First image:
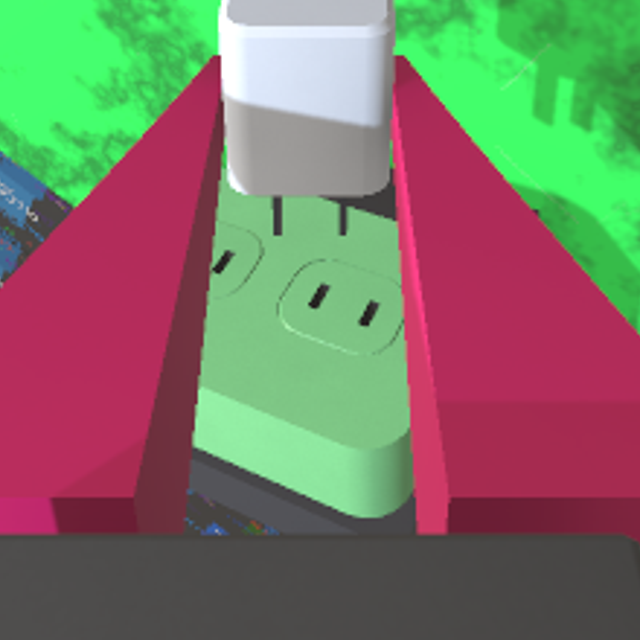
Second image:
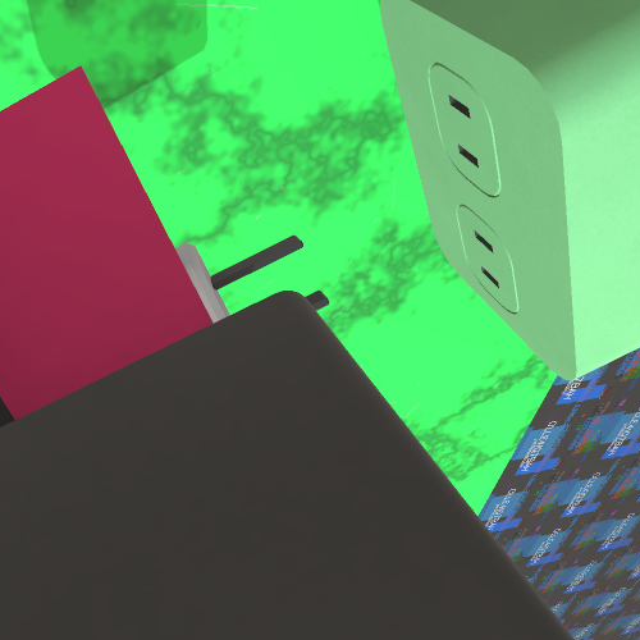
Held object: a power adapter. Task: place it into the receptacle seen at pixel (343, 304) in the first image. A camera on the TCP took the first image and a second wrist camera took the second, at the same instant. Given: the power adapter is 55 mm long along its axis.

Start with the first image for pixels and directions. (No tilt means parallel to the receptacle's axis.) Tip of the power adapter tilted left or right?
Left
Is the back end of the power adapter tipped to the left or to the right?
right
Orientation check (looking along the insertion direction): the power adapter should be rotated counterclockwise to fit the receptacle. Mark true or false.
False
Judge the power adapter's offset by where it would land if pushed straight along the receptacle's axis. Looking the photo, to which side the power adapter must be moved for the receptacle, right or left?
Right
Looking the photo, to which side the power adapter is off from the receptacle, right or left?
Left
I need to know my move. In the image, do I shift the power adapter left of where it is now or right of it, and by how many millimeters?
Right of it, 6.1 mm
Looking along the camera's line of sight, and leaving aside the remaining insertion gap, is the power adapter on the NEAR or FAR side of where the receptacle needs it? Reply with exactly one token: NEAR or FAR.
NEAR
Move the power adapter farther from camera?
Yes
